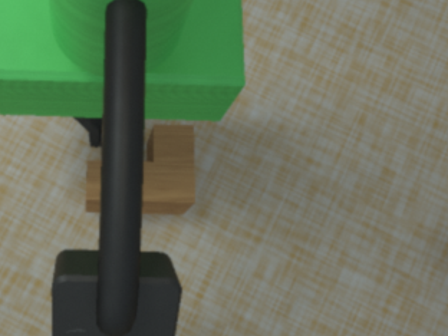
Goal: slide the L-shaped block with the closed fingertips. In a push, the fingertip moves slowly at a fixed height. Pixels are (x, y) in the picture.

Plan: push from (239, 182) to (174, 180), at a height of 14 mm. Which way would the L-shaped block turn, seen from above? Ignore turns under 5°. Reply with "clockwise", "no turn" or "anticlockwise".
no turn
